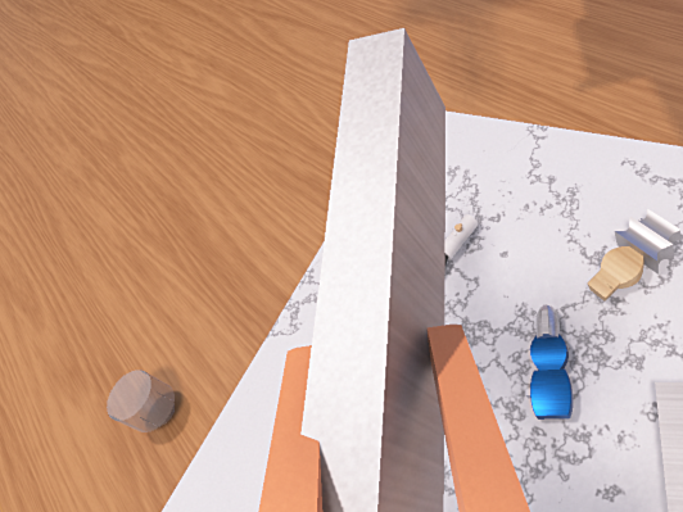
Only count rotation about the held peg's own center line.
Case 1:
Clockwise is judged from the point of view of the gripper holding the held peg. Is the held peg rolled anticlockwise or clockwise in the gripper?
Anticlockwise

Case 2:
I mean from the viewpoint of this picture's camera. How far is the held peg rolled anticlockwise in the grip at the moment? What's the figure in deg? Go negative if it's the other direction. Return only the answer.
+19
